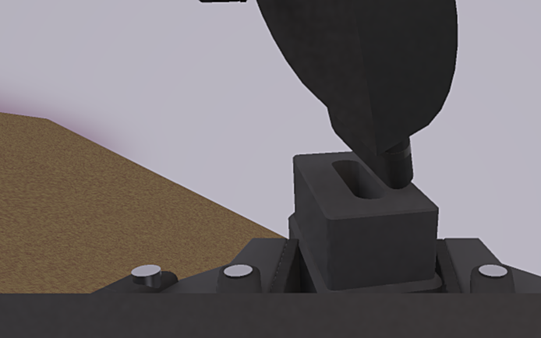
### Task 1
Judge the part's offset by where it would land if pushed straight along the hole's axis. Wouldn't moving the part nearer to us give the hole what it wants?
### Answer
Yes

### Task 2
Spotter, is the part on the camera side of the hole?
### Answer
No

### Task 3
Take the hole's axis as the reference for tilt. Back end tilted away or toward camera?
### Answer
toward

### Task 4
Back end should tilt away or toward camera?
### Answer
away

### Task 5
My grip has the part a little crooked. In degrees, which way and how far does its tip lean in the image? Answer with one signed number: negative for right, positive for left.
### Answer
-8°

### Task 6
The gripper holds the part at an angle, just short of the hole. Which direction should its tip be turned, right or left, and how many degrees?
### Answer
Left, 8 degrees

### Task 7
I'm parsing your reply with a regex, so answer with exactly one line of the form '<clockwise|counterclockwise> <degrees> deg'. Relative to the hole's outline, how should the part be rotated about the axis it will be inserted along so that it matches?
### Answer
clockwise 17 deg

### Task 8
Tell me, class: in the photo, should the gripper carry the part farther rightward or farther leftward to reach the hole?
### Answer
It should carry it farther leftward.

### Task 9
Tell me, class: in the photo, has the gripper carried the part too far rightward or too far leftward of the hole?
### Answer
It has carried it too far rightward.
